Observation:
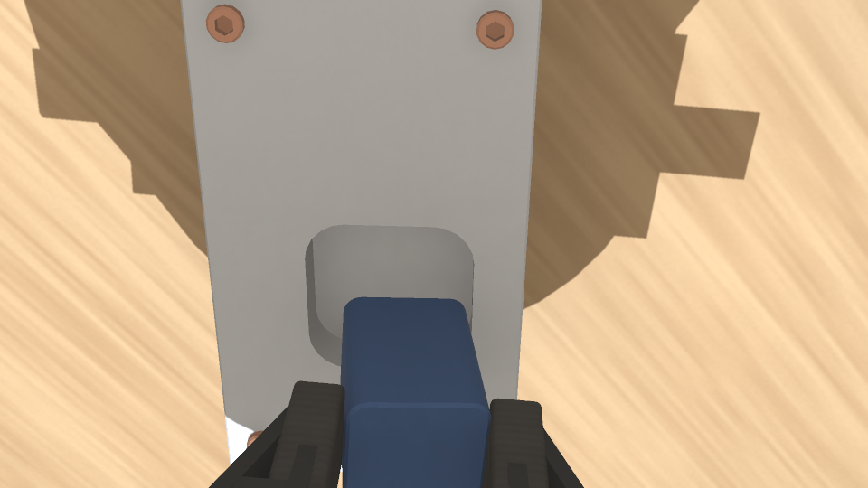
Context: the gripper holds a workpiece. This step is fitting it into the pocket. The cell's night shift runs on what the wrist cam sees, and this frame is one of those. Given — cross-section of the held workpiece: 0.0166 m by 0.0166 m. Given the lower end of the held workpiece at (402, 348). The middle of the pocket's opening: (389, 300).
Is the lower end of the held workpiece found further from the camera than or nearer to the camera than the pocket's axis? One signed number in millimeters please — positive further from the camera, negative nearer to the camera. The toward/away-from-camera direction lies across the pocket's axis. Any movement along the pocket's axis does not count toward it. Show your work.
Leading end at (402, 348), pocket at (389, 300)
Gap along the axis ≈ 4.8 mm
Pushed straight in, it lands at (404, 329)
Its miss has a component of 27.1 px further from the camera
Scale that way ≈ 6.03 px/mm
Offset = 27.1 / 6.03 = 4.5 mm
Answer: +4.5
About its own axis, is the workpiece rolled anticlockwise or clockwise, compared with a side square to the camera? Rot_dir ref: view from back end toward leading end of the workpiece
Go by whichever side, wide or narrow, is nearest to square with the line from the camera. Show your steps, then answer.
Across its leading end, its midline runs from (341, 347) to (461, 348)
Square to the camera, that would run from (342, 355) to (461, 340)
So it's rolled about 10° clockwise
Answer: Clockwise
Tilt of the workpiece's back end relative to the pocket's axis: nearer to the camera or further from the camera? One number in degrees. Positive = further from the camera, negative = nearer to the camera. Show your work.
Leading end at (402, 348)
20 mm back along its center line: (413, 440)
If it were straight, that would be at (390, 440)
The difference has a component of 2.4 px nearer to the camera
At about 6.6 px/mm, that's 2.4 / 6.6 = 0.4 mm
Its back end leans asin(0.4 / 20) = 1° that way, so its leading end points further from the camera
Answer: -1
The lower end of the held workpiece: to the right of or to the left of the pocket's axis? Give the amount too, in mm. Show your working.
Leading end at (402, 348), pocket at (389, 300)
Gap along the axis ≈ 4.8 mm
Pushed straight in, it lands at (404, 329)
Its miss has a component of 18.4 px to the right
Scale that way ≈ 7.09 px/mm
Offset = 18.4 / 7.09 = 2.6 mm
Answer: Right, 2.6 mm
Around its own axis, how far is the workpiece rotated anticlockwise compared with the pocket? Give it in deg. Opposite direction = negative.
-4
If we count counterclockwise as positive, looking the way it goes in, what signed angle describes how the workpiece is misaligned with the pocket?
-4°
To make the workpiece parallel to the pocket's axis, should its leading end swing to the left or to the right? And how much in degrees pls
Right, 8°
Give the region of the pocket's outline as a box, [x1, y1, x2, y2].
[302, 223, 475, 371]
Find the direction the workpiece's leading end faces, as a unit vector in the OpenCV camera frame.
[-0.10, -0.46, 0.88]
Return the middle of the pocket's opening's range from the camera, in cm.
13.8 cm
